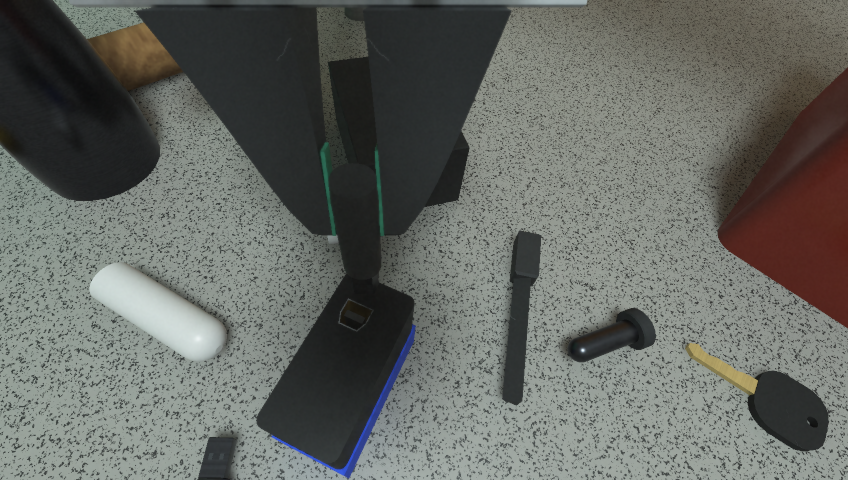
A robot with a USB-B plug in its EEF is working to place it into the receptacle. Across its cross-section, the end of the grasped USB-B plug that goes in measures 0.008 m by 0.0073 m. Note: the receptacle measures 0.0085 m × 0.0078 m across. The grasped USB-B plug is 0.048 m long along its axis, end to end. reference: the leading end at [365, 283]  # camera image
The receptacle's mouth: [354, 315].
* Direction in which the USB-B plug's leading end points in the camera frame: [-0.06, 0.54, 0.84]
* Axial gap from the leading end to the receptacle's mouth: 7 mm
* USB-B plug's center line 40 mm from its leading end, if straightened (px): [355, 203]
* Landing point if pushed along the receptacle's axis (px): [366, 293]

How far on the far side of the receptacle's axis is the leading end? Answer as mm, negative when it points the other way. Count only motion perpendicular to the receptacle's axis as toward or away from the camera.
7

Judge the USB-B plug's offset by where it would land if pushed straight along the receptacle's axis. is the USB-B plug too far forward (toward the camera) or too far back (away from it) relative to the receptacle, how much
too far back, 7 mm

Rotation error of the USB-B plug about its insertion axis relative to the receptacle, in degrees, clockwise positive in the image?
-24

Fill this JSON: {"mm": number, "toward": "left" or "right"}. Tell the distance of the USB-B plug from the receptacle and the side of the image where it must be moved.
{"mm": 5, "toward": "left"}

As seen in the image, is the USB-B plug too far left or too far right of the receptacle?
Too far right
